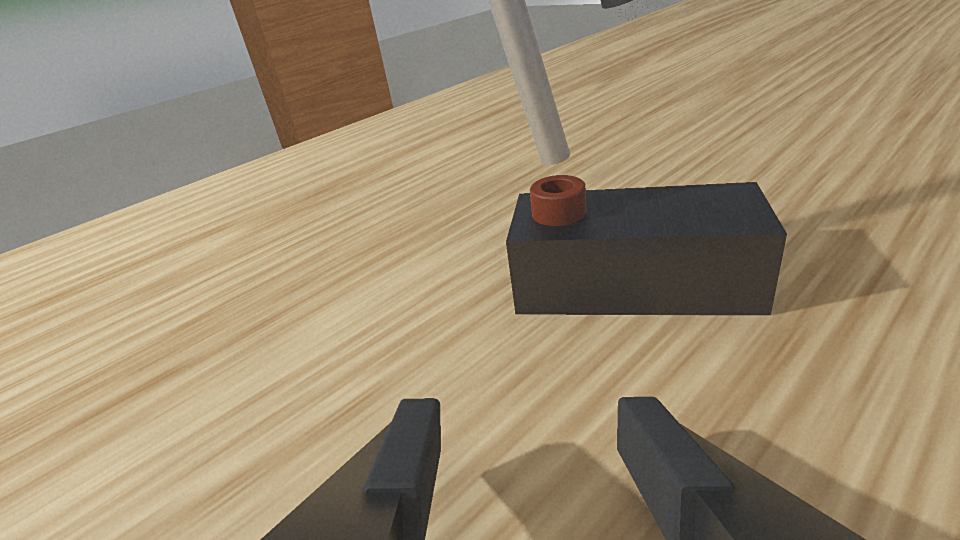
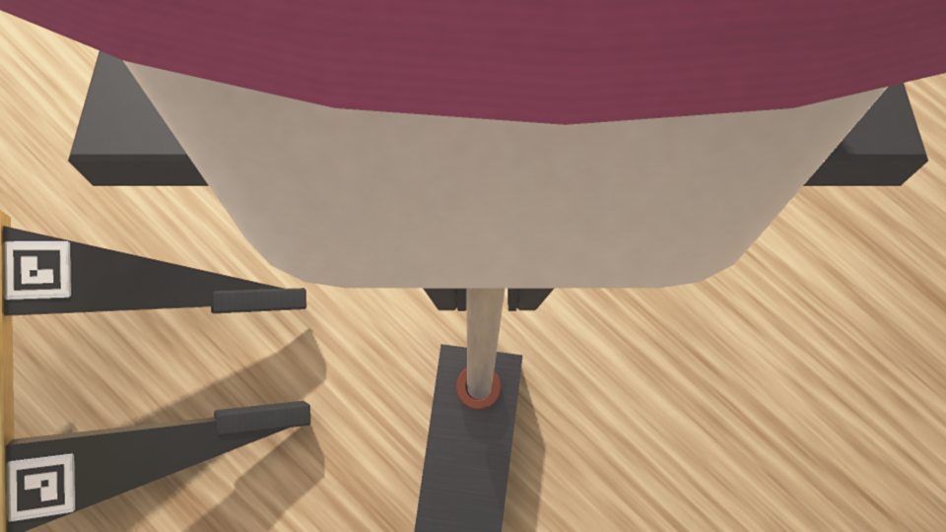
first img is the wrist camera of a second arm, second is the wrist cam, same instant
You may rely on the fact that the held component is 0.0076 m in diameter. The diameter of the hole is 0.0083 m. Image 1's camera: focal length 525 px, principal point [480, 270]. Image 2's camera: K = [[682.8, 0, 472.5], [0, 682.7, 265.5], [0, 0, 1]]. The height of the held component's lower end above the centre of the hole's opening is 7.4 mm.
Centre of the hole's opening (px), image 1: [557, 185]
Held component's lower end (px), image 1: [555, 158]
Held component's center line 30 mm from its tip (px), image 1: [518, 38]
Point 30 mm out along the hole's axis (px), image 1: [549, 66]
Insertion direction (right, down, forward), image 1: [0.14, 0.83, 0.54]
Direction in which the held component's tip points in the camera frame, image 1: [0.35, 0.80, 0.49]
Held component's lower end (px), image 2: [479, 387]
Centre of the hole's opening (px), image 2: [478, 386]
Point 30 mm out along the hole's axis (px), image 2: [478, 387]
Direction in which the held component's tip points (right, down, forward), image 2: [-0.01, 0.38, 0.92]
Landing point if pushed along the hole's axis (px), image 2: [479, 387]
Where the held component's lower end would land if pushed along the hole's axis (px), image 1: [557, 185]
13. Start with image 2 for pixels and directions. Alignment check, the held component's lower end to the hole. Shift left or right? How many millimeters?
Left, 0.2 mm
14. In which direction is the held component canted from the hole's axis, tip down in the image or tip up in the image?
Down
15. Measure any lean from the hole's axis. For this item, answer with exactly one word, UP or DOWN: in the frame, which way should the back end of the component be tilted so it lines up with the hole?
DOWN
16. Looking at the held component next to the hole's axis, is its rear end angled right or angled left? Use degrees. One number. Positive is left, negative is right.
-1
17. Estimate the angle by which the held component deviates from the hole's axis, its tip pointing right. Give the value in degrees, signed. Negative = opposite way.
-1
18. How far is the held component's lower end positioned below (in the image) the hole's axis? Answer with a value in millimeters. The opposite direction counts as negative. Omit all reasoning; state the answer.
+0.1
